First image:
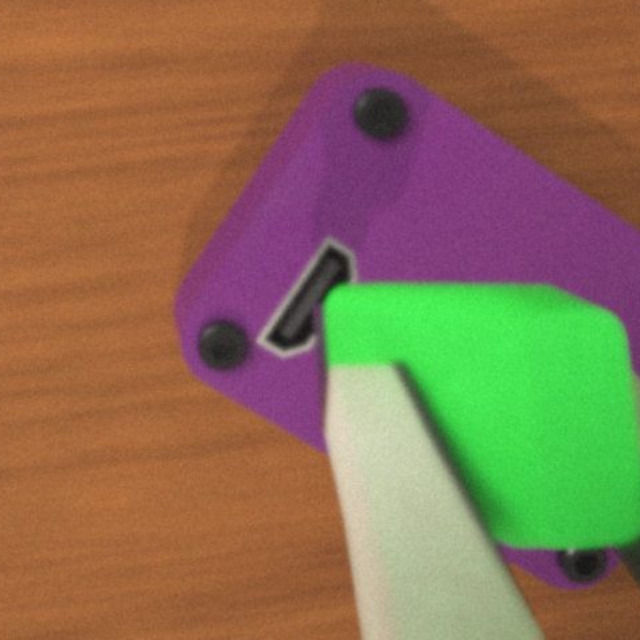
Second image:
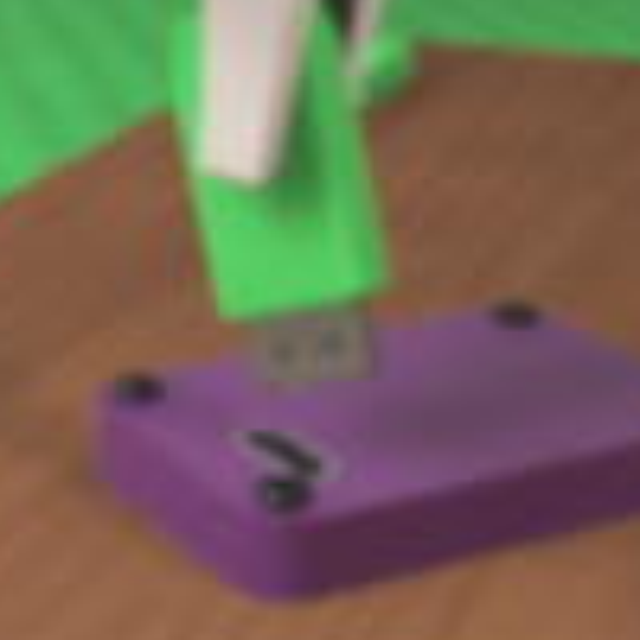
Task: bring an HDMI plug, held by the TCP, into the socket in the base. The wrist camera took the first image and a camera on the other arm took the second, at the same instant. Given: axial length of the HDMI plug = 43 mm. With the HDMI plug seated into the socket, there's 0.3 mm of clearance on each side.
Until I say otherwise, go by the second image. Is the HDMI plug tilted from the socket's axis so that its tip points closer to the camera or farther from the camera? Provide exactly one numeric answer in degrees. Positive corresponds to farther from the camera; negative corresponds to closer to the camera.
-15
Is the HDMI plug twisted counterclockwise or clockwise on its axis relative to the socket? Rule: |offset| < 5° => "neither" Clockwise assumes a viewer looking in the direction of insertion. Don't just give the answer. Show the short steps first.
Across its tip, its midline runs from (268, 390) to (380, 374)
Matched to the socket, that would run from (292, 382) to (356, 382)
So it's rolled about 33° counterclockwise
Answer: Counterclockwise
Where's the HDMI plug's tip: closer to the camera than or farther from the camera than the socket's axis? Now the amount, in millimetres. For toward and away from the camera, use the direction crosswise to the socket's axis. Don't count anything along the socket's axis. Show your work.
The second image: tip at (323, 382), socket at (287, 453)
The first image: tip at (335, 365), socket at (312, 302)
Let g be the gap along the axis, d the offset away from the second image's camera, and s the offset to the right in the second image
s ≈ 3.7 mm
In the second image it looks 8.1 mm out along the axis: 0.91 g + 0.41 d = 8.1
In the first image it looks -2.0 mm across the axis (right is positive): 0.98 d - 0.18 s = -2.0
Solving: g = 9.5 mm, d = -1.4 mm
Answer: Closer, 1.4 mm
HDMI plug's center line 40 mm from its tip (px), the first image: (561, 419)
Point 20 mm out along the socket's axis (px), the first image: (362, 373)
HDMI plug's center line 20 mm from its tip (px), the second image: (286, 207)
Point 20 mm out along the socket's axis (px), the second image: (293, 289)
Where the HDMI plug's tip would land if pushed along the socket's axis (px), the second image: (320, 460)
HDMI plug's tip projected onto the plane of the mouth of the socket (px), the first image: (313, 332)
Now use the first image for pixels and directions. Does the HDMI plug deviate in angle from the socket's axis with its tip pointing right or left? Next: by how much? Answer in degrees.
Left, 7°
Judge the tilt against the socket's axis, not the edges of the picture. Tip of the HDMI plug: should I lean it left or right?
Right.
